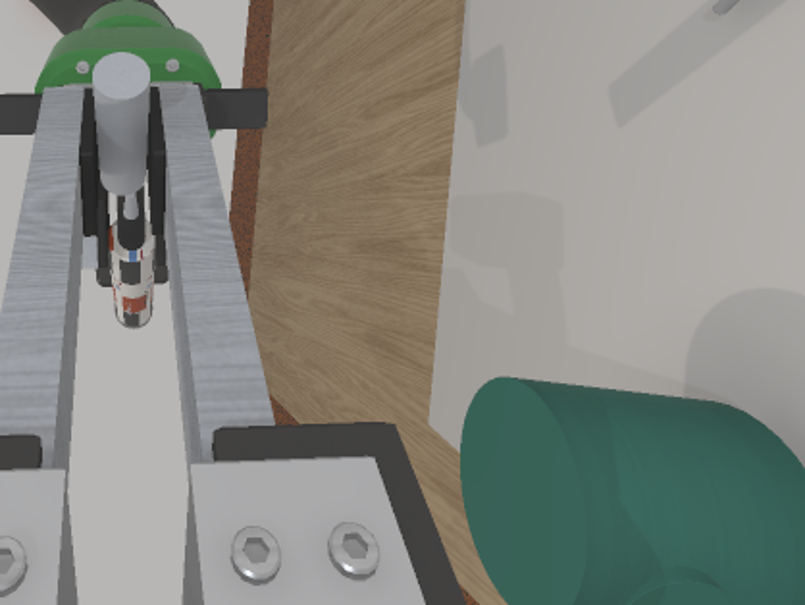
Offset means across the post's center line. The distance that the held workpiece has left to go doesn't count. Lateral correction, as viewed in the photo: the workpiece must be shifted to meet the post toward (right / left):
Right
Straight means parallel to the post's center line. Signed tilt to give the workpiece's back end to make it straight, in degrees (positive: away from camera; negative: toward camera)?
-2°
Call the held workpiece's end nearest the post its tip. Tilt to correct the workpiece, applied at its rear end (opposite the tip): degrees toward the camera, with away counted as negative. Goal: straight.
2°
